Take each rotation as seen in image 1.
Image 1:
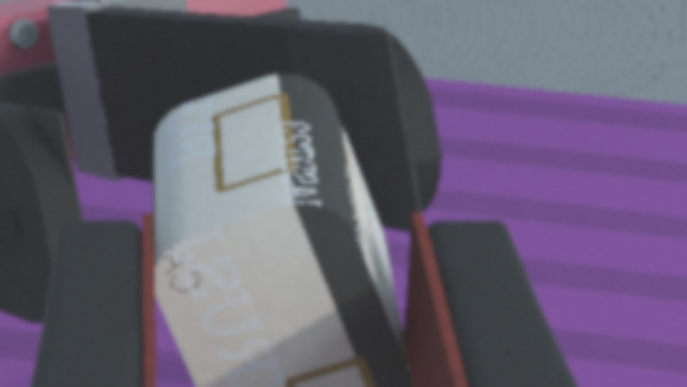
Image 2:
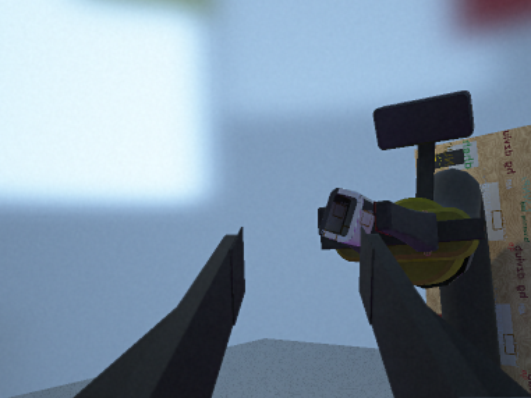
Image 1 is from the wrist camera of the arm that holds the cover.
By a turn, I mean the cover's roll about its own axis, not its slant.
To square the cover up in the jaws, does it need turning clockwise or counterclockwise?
clockwise
